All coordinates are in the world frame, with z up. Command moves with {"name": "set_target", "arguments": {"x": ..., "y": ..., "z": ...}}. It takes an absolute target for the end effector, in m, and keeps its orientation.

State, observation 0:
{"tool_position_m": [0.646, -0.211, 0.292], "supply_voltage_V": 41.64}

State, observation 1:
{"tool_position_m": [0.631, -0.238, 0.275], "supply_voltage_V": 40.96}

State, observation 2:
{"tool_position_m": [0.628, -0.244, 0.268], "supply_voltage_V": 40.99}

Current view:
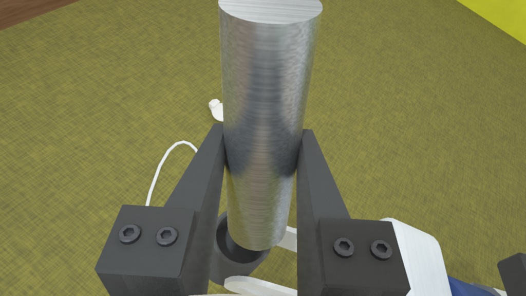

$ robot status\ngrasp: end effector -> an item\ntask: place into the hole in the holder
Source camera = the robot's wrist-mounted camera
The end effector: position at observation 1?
[0.631, -0.238, 0.275]
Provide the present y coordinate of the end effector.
-0.244 m
